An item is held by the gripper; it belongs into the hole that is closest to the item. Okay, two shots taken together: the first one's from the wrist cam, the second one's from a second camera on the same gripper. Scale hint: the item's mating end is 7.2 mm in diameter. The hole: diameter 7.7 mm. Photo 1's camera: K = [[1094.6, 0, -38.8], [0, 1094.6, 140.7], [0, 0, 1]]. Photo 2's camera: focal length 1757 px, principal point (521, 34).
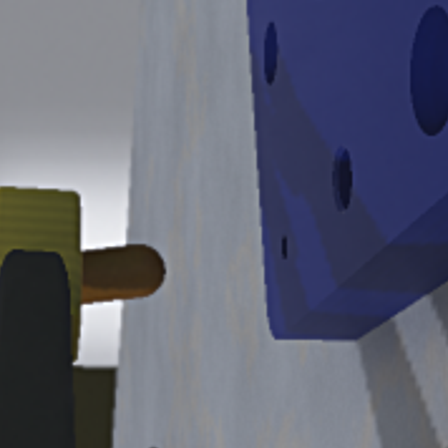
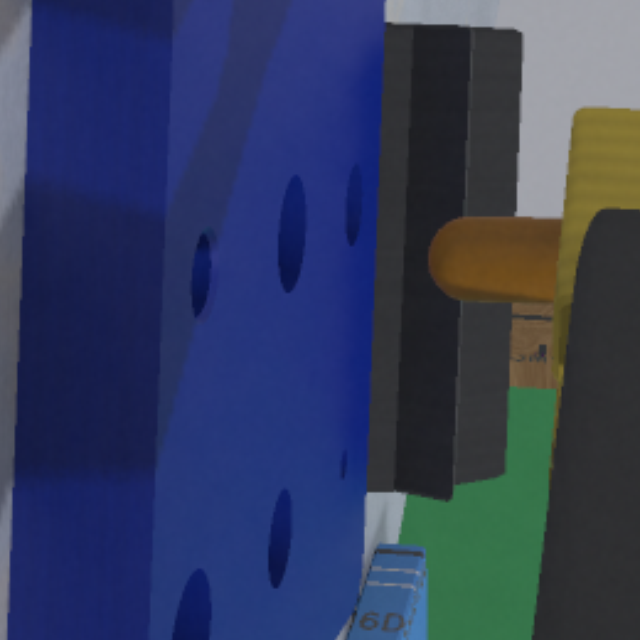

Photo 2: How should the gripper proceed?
Swing the item's rear end 8° further from the camera, pivoting on its tip. Shift the item 3 mm toward the bottom of the picture and 12 mm further from the camera. Then slide it straight in.
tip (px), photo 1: (164, 267)
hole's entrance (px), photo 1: (342, 179)
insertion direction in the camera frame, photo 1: [1.00, 0.01, -0.06]
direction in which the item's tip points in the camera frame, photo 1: [0.99, -0.13, -0.06]
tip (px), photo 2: (430, 257)
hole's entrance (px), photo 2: (205, 275)
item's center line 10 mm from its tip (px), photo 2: (545, 260)
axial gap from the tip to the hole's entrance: 23 mm
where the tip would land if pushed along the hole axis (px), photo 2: (170, 243)
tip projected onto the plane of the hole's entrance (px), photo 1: (340, 270)
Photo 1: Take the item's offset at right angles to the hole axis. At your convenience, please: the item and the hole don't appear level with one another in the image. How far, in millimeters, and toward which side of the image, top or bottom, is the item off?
Toward the bottom, 12 mm
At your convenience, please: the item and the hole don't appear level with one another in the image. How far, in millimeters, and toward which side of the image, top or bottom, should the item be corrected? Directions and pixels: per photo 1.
Toward the top, 12 mm
